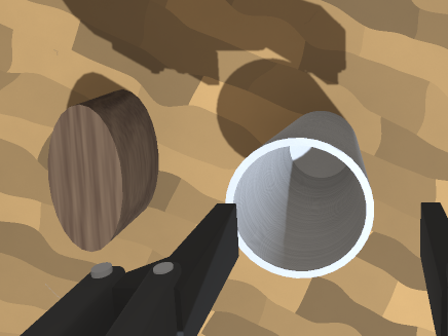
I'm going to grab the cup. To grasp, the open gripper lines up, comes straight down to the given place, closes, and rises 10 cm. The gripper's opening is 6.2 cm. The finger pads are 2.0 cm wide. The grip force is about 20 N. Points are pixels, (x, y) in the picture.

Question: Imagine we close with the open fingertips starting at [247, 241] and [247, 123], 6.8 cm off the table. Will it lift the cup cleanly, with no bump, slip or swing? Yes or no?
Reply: No
